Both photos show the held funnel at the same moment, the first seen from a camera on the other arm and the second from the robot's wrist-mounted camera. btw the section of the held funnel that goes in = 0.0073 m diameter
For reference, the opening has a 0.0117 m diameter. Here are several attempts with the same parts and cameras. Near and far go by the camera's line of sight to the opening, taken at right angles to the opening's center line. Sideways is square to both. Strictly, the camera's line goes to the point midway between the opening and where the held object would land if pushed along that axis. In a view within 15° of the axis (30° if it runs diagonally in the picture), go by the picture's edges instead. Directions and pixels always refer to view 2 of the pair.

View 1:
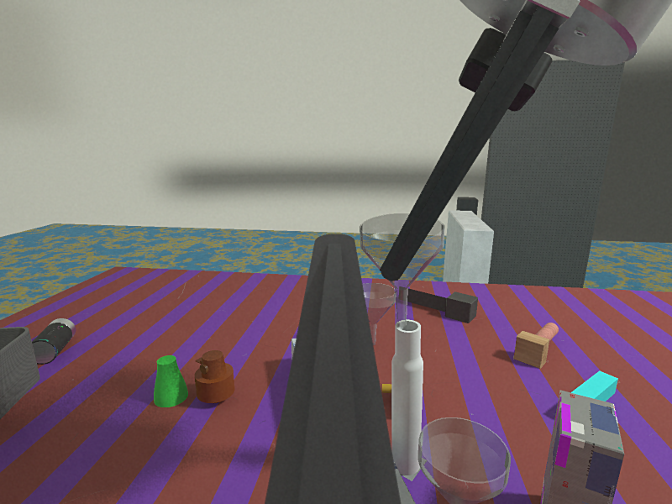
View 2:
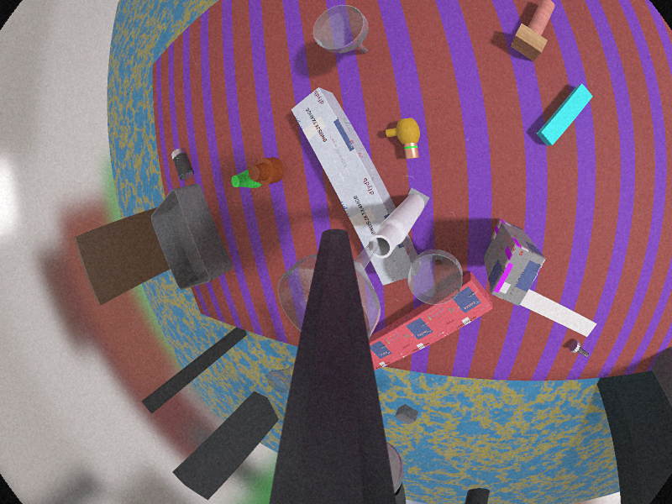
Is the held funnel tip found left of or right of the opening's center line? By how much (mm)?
Left, 3.4 mm
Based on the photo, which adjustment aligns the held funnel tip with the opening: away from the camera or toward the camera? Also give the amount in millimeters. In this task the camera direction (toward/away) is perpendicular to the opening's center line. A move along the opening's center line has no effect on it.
Toward, 2.1 mm
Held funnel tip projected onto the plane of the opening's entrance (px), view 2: [373, 245]
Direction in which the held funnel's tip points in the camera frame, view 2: [0.46, -0.47, 0.75]

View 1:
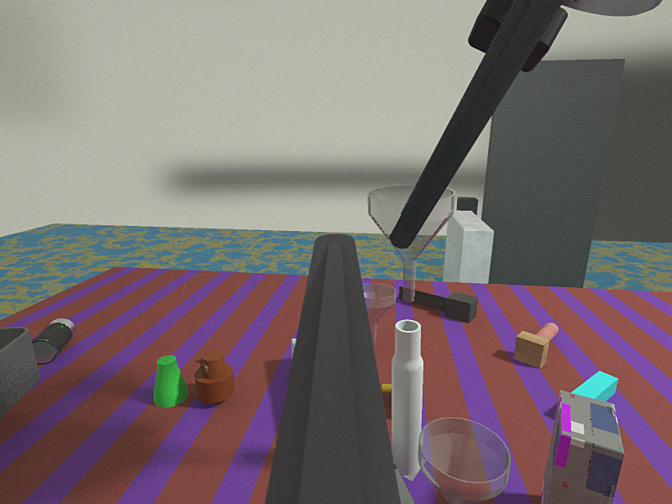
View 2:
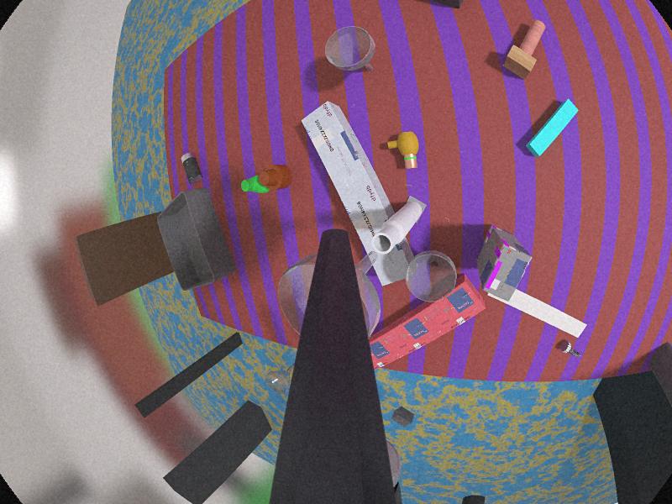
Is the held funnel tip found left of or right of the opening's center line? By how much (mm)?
Right, 0.4 mm
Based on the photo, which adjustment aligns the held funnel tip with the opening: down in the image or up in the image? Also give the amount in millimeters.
Up, 1.6 mm
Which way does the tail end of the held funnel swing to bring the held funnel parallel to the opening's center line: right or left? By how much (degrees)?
Right, 0.1°
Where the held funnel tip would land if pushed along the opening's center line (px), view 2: [382, 245]
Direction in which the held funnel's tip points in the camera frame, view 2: [0.47, -0.36, 0.81]

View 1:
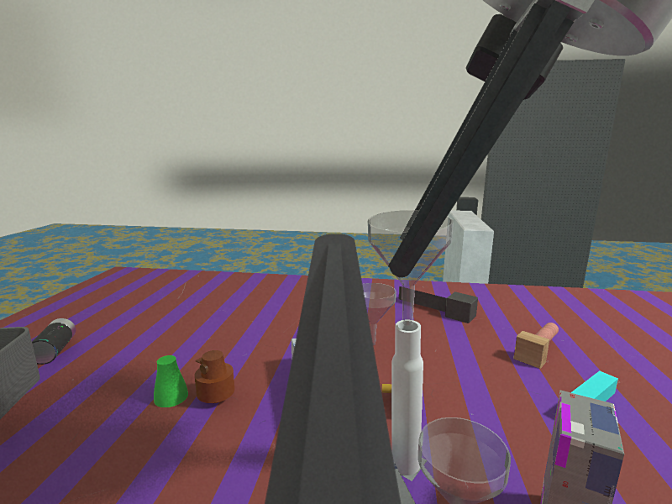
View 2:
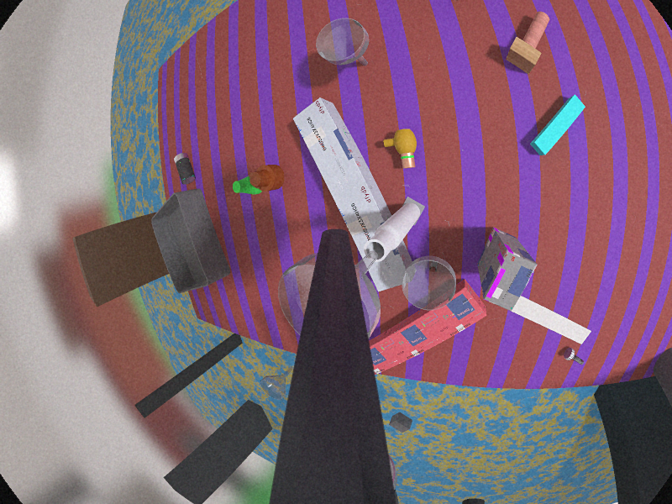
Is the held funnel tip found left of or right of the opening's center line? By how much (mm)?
0.0 mm
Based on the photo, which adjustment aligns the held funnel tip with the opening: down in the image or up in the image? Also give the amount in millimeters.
Up, 1.8 mm
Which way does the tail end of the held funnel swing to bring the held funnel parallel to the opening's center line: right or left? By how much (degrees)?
Left, 0.1°
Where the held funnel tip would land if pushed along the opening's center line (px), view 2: [374, 253]
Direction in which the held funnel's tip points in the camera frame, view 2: [0.47, -0.37, 0.81]

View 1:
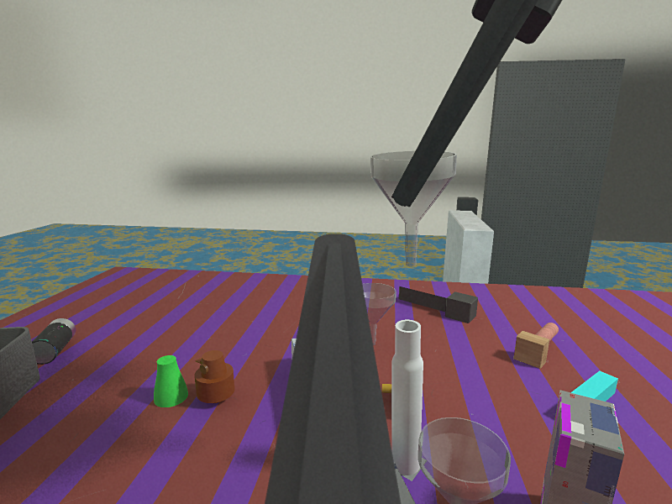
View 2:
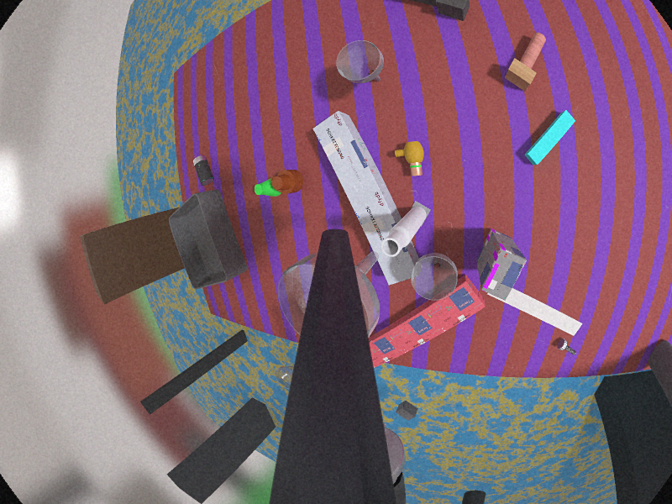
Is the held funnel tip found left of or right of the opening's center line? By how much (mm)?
Right, 0.1 mm
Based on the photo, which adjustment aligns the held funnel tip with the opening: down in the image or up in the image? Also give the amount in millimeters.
Down, 7.9 mm
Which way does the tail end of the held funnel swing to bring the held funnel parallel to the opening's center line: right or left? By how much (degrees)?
0.0°
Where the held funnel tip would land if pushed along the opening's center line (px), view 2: [391, 237]
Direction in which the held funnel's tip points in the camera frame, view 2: [0.48, -0.36, 0.80]

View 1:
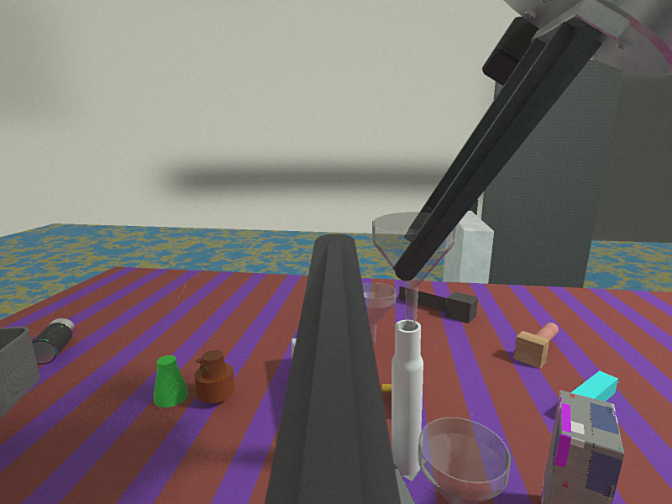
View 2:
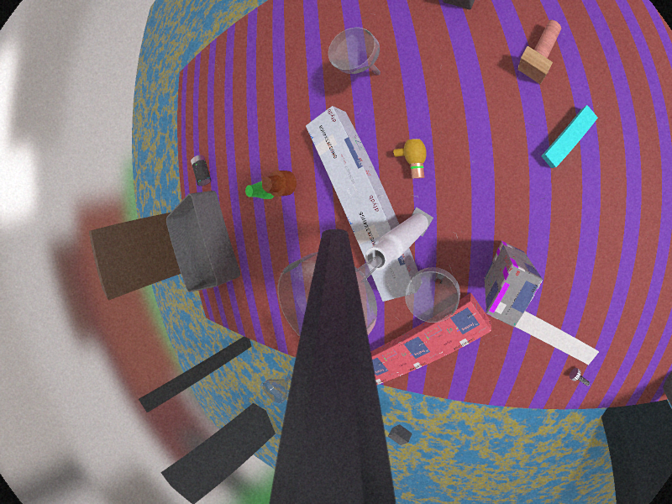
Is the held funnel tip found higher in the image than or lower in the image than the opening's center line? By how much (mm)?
Lower, 1.2 mm
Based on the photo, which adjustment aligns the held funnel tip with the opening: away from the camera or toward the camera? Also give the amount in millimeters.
Away, 1.1 mm
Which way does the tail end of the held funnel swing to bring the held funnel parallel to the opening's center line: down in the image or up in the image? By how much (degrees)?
Up, 0.2°
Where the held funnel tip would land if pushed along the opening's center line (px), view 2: [378, 259]
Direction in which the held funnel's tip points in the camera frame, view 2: [0.53, -0.31, 0.79]
